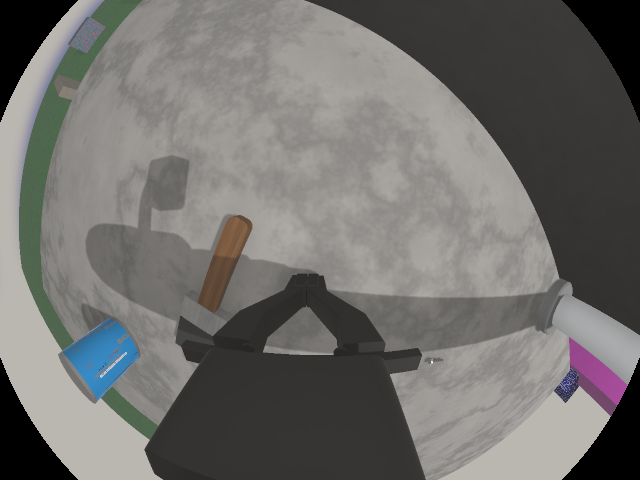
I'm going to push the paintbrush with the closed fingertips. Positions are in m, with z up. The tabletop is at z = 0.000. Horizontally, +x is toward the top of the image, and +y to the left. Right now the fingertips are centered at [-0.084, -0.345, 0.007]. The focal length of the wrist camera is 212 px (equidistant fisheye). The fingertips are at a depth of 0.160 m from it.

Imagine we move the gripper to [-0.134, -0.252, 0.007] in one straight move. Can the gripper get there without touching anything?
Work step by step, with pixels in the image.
Path of the gripper's tip: [308, 283] to [210, 327]
Height above the table: 0.007 m to 0.007 m
After 0.067 m, a finger hits the paintbrush at [226, 321].
Answer: No.
